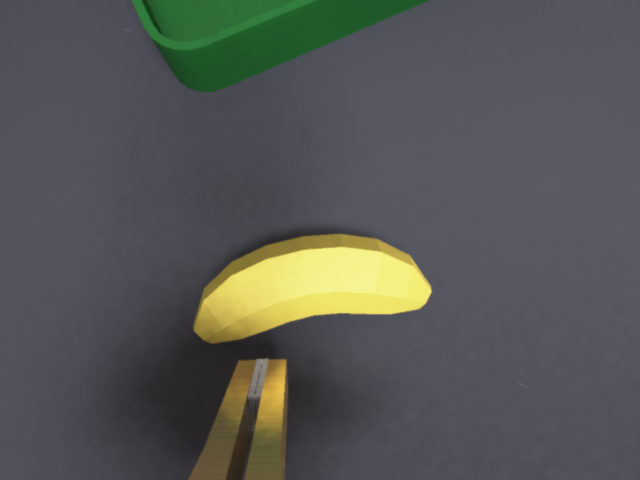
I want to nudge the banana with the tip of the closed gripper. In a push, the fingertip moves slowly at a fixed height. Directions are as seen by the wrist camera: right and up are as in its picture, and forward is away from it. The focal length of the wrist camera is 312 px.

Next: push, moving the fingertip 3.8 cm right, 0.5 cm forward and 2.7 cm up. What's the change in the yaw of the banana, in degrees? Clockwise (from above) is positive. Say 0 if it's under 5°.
-9
